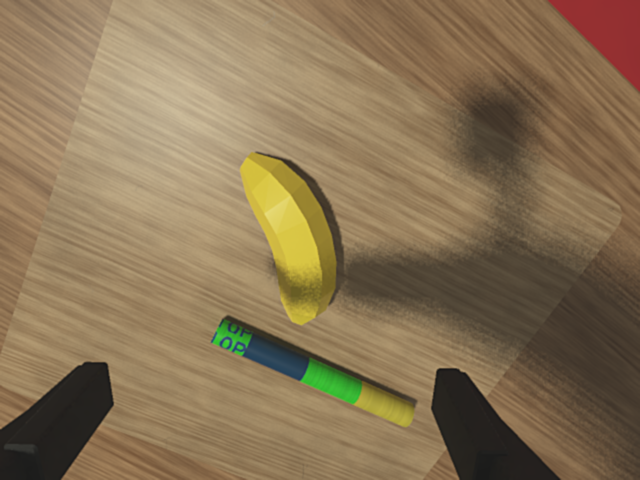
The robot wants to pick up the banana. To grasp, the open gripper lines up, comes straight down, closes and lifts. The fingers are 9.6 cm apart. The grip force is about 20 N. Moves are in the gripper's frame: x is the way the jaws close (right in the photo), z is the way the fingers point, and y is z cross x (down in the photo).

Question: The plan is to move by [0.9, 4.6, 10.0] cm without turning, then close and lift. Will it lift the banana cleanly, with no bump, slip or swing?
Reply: No

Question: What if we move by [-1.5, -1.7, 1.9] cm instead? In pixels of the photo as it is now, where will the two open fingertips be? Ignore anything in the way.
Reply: [88, 301] and [379, 307]

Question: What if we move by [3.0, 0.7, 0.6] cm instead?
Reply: [219, 390] and [516, 394]
